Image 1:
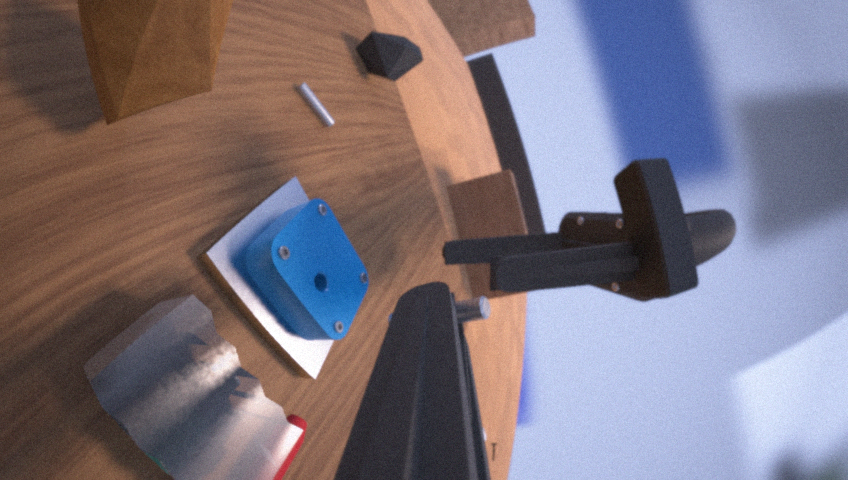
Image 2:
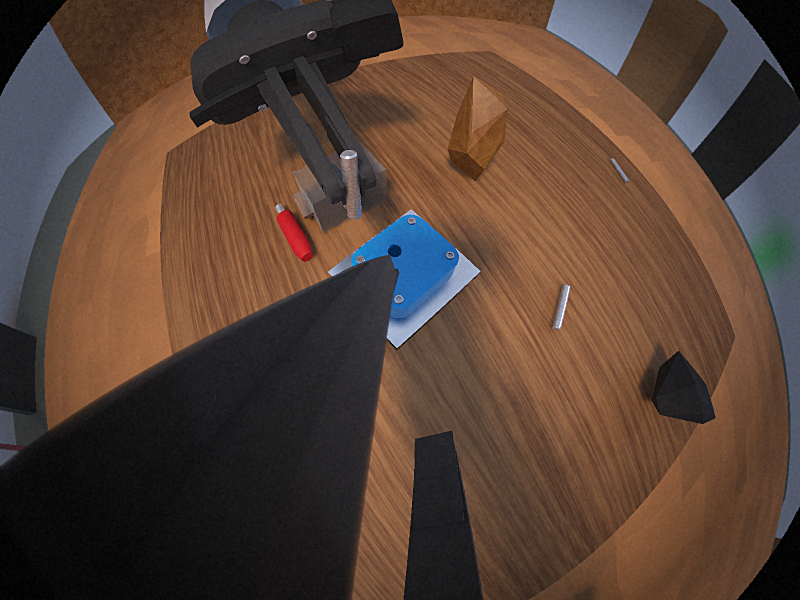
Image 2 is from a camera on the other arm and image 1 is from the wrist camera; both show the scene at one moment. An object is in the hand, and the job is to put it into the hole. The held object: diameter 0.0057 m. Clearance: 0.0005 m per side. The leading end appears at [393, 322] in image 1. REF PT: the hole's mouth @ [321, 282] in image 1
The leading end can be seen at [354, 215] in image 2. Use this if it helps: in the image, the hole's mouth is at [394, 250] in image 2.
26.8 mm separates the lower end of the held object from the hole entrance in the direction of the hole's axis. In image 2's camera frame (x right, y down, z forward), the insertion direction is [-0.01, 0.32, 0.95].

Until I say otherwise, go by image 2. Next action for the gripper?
Tilt the object's tail end 3° left and 10° closer to the camera, pivoting on its leading end. Shift the object 16 mm right and 3 mm closer to the camera. Then push it straight in.
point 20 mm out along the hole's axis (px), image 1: [368, 273]
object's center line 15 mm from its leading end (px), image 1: [436, 315]
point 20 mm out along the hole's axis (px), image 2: [394, 227]
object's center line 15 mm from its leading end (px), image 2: [351, 186]
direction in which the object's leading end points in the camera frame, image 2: [-0.04, 0.48, 0.88]
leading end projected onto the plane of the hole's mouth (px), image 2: [362, 248]
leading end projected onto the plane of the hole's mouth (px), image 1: [325, 328]
